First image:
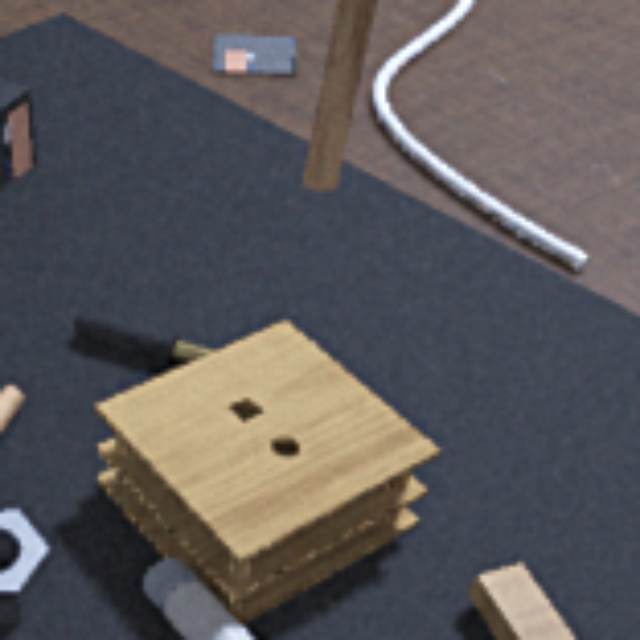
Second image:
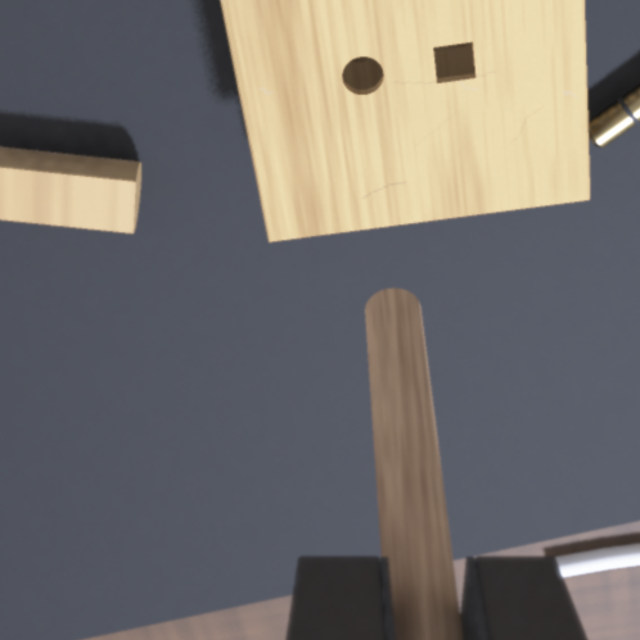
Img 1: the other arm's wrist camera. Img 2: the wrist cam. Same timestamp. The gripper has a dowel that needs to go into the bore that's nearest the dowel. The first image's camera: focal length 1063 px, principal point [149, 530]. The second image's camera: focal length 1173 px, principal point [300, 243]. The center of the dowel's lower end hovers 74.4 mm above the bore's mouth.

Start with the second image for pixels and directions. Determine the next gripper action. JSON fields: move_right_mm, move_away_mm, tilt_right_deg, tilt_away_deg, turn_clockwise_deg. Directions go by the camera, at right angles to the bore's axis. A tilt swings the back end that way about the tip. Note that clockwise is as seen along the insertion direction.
{"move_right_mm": -0.5, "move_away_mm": 1.3, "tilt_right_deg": 1, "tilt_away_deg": -3, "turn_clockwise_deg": 0}
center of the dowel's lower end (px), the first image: [320, 181]
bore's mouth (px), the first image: [285, 446]
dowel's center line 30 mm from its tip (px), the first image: [351, 28]
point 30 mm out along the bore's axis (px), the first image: [300, 354]
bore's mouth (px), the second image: [362, 75]
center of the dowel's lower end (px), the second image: [392, 310]
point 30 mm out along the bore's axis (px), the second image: [371, 153]
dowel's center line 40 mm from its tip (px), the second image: [418, 570]
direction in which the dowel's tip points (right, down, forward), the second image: [0.00, -0.58, 0.82]
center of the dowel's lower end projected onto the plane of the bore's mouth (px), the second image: [365, 68]
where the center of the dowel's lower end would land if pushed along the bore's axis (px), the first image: [280, 447]
